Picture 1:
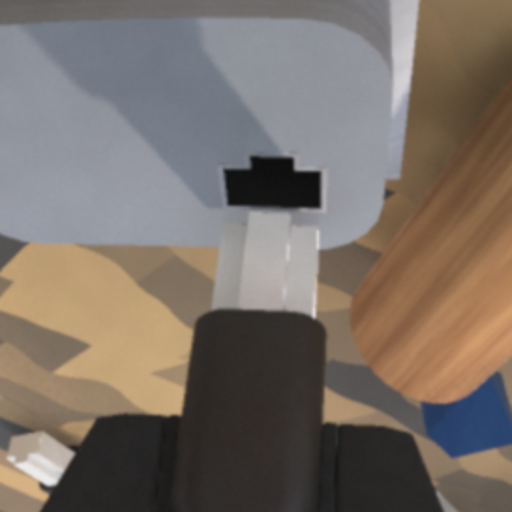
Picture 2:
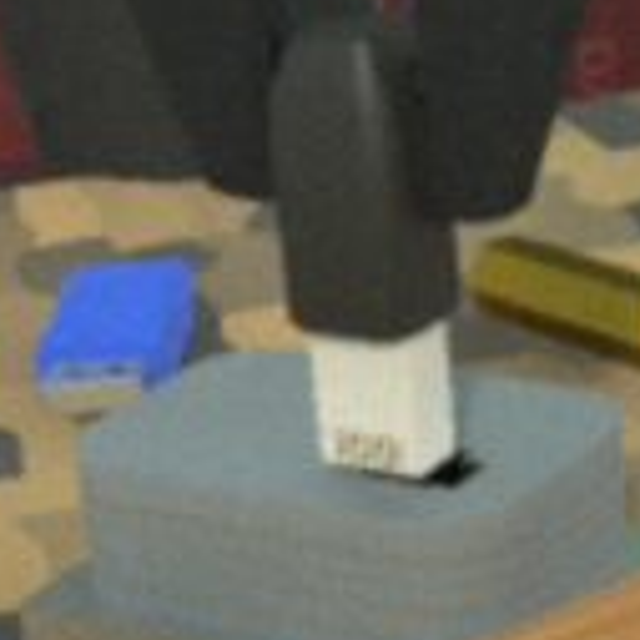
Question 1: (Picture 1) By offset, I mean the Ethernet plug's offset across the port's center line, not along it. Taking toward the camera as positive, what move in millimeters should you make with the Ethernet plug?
5.7 mm
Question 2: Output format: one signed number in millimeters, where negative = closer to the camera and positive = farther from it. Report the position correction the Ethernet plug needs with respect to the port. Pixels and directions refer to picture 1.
-5.7
